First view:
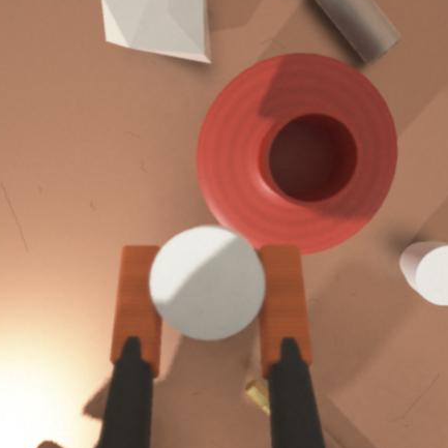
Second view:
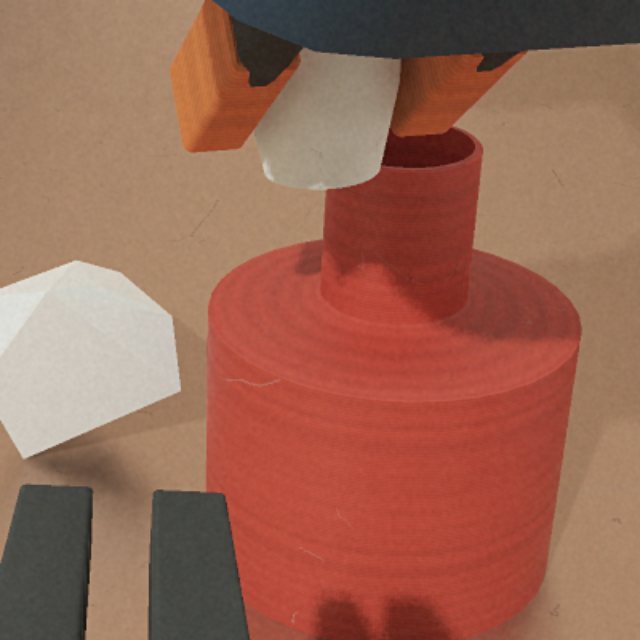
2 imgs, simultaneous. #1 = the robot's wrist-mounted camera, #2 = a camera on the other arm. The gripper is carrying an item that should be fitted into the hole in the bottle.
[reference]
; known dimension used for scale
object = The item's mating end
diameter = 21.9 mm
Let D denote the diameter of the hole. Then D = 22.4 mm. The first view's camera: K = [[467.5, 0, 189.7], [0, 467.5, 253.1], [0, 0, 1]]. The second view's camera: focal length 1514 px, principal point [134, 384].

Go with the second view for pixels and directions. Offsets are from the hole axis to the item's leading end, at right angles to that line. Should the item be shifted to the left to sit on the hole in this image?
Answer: No
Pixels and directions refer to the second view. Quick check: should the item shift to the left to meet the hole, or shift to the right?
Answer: It should shift to the right.
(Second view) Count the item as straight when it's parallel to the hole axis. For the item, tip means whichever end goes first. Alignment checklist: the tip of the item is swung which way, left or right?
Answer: right
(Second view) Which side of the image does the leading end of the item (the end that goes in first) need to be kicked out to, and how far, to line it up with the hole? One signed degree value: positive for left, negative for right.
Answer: 4°
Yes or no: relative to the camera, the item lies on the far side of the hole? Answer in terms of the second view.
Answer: No
